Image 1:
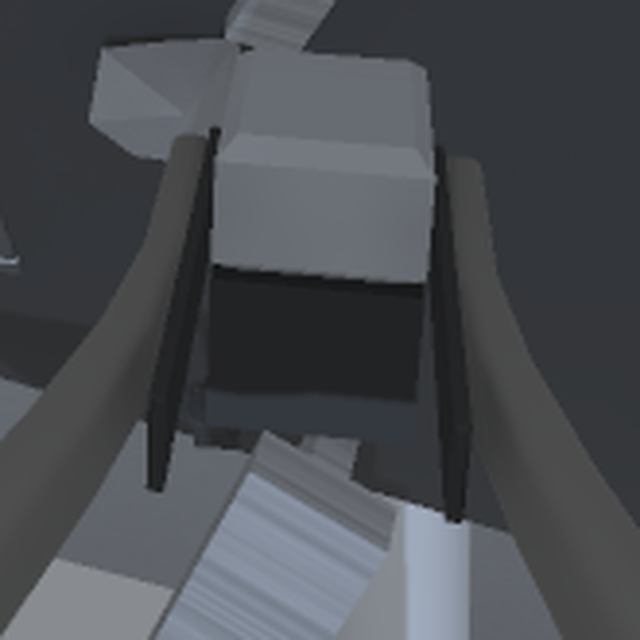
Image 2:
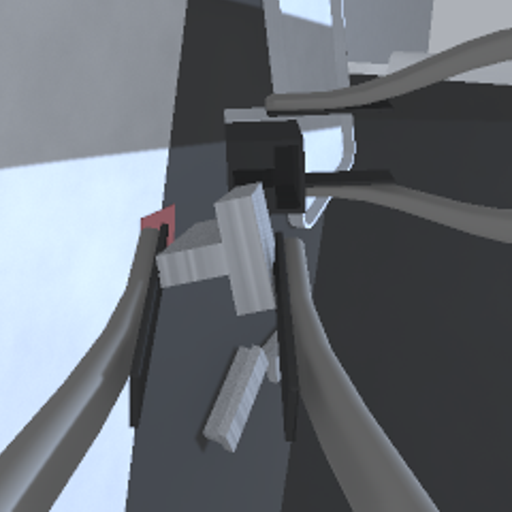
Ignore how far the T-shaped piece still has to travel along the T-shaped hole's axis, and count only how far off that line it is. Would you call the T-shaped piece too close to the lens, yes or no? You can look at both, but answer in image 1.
No

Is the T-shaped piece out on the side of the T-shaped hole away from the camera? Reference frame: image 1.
Yes

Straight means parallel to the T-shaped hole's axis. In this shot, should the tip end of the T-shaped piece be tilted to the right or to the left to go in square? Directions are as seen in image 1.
It should be tilted to the left.

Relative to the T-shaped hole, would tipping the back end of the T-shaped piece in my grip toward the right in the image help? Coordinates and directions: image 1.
Yes

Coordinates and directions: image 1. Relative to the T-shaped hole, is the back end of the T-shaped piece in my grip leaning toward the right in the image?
No

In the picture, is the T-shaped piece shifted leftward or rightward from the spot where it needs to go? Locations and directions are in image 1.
It's shifted rightward.

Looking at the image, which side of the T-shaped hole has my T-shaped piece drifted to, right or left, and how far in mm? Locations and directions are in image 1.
Right, 3.2 mm

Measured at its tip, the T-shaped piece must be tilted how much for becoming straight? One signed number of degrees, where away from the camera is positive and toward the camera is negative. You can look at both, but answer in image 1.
+4.4°

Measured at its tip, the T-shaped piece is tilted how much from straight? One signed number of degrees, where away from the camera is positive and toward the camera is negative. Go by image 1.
-4.4°
